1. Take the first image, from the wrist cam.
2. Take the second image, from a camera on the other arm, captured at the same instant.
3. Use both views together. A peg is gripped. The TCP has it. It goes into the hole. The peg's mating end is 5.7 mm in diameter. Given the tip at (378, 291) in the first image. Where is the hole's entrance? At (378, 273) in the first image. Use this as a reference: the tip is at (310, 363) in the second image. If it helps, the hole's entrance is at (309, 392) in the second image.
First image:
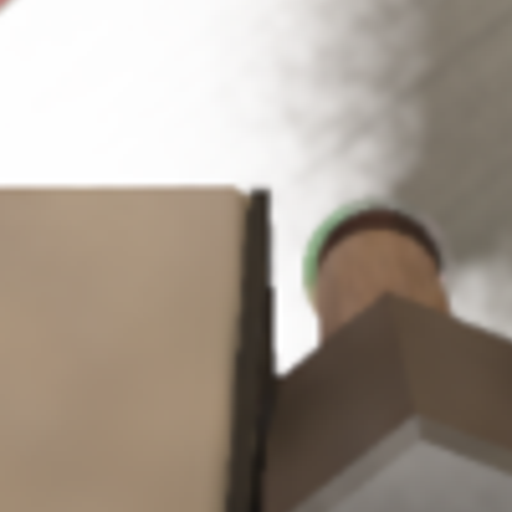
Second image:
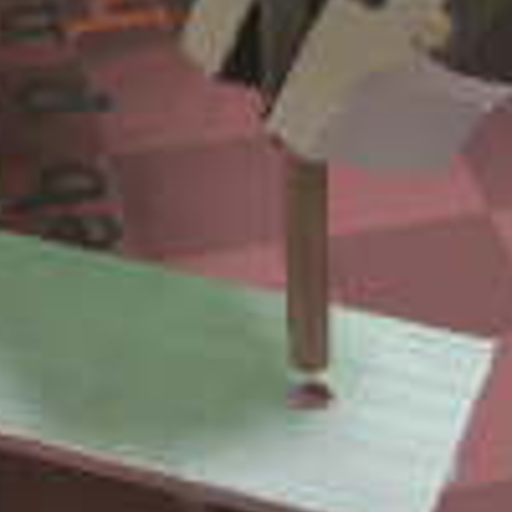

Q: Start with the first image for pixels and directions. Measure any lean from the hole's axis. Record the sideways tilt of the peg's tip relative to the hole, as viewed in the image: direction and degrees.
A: Left, 2°
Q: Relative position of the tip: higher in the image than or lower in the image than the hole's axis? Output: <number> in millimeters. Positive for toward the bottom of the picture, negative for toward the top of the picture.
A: 0.1
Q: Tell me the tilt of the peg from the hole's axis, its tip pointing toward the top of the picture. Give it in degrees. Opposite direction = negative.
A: -1
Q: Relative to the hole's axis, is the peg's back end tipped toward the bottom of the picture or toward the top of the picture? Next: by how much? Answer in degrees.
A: 1° up
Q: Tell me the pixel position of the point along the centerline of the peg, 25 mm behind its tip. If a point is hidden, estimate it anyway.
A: (395, 371)
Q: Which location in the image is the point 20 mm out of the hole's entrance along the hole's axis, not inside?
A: (371, 337)
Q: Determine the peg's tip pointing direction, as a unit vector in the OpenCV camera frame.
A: [-0.06, -0.16, 0.99]
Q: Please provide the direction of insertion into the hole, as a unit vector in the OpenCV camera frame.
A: [-0.02, -0.18, 0.98]
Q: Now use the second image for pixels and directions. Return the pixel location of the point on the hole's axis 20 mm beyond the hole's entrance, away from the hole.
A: (311, 284)
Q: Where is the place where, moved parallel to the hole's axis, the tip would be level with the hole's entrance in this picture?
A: (309, 392)
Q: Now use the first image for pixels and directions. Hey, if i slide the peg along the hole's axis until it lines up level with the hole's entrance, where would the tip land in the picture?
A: (379, 275)
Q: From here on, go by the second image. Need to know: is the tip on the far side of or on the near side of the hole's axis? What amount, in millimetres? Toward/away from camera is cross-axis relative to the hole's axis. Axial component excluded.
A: 0.1 mm to the far side
